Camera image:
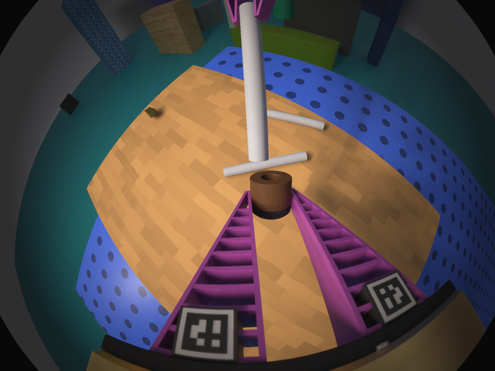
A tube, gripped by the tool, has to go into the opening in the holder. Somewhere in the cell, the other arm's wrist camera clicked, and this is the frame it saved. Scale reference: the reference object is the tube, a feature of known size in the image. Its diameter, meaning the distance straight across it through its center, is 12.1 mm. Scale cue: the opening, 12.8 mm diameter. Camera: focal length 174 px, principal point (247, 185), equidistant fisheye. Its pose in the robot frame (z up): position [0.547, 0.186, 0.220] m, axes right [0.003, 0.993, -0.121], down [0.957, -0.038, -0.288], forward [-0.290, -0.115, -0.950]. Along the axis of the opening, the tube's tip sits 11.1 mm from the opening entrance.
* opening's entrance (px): (270, 176)
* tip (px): (258, 159)
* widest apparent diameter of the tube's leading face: 20 px
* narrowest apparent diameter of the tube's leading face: 5 px
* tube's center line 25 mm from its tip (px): (256, 117)
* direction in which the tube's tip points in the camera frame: [0.06, 0.93, 0.37]
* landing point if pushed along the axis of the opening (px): (259, 176)
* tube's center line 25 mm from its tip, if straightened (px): (256, 117)
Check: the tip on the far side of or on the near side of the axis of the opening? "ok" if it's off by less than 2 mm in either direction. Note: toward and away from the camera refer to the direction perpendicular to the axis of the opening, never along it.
ok
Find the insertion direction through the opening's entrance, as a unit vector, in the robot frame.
[0.78, -0.02, -0.63]
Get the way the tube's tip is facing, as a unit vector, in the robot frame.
[0.78, -0.02, -0.63]
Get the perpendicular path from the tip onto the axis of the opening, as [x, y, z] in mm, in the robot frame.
[0.5, 7.1, 0.4]
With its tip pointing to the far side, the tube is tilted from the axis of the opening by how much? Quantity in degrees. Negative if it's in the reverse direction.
0
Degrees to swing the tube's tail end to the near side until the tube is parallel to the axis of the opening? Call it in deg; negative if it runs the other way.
0
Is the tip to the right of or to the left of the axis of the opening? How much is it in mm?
7.1 mm left
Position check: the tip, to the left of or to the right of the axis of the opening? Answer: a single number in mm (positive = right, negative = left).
-7.1
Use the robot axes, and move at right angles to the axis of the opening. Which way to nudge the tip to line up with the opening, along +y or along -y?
+y
